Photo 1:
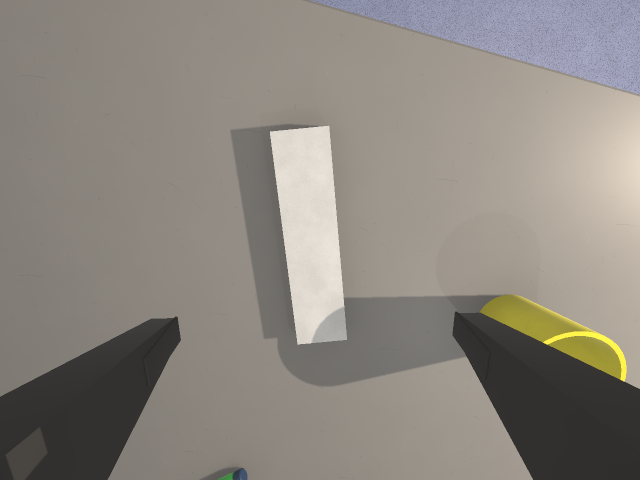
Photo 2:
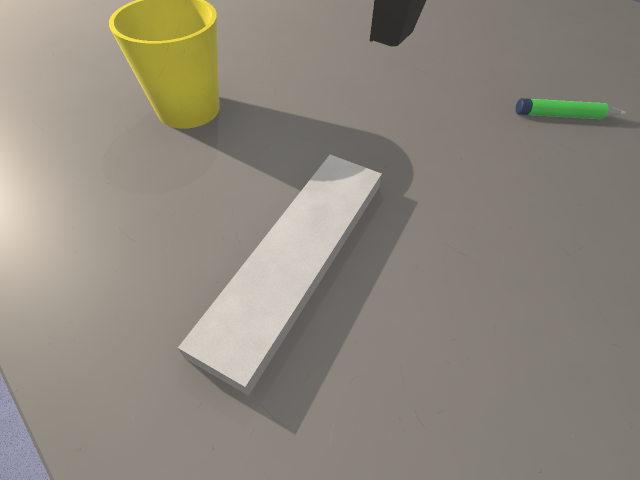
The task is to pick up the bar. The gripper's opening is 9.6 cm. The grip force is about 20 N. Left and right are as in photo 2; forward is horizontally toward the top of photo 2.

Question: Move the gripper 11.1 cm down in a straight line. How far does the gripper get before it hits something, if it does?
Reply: All the way
